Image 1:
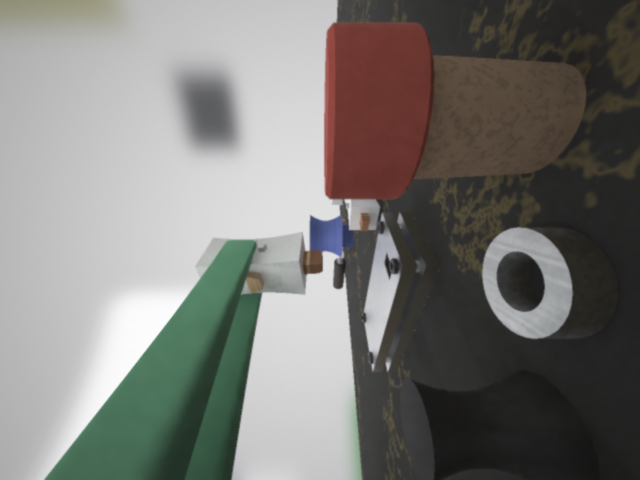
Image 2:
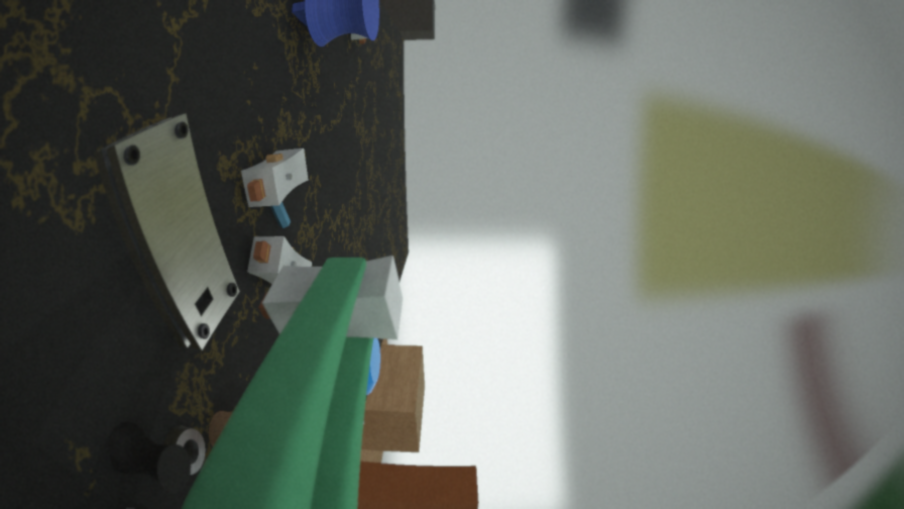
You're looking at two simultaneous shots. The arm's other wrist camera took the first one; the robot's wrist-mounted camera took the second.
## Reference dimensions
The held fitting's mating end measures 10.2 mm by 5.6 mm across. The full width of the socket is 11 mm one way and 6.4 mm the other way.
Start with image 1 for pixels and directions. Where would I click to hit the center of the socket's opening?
(388,266)
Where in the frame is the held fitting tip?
(322,261)
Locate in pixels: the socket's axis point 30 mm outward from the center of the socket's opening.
(322,266)
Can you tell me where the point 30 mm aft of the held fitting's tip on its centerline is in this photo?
(259,265)
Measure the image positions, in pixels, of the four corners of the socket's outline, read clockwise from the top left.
(386,252), (392,269), (389,279), (384,262)
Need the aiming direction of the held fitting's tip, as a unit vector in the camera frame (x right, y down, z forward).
[1.00, -0.07, -0.07]
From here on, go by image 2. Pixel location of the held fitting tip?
(264,304)
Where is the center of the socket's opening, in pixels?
(204,301)
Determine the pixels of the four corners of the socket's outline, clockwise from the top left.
(207,287), (213,299), (201,316), (194,304)
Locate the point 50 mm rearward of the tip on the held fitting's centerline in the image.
(387,297)
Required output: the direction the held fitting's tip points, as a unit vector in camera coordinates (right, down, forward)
[-1.00, 0.09, 0.04]
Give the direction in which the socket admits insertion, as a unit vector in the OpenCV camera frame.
[-1.00, 0.00, 0.00]
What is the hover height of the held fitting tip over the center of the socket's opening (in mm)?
30.0 mm
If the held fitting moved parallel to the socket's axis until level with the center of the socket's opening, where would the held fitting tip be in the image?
(207,300)
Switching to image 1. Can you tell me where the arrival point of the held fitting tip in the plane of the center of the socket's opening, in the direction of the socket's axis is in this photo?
(387,261)
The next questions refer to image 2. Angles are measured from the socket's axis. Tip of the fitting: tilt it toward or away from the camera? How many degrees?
Toward, 3°
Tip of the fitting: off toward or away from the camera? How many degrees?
Away, 3°
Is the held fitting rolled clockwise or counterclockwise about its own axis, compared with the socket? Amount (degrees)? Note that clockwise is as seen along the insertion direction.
Counterclockwise, 2°
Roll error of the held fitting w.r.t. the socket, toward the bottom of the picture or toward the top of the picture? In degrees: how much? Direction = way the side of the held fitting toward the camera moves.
Down, 2°
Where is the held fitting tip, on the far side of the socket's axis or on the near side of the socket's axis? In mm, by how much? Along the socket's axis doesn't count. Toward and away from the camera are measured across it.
Far side, 2.2 mm
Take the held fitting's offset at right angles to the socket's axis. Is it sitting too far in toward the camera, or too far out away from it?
Too far out away from it
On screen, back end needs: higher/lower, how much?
Lower, 5°
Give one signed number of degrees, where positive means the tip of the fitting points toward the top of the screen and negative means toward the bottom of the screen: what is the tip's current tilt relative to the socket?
-5
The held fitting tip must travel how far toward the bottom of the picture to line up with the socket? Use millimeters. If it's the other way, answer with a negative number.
0.4
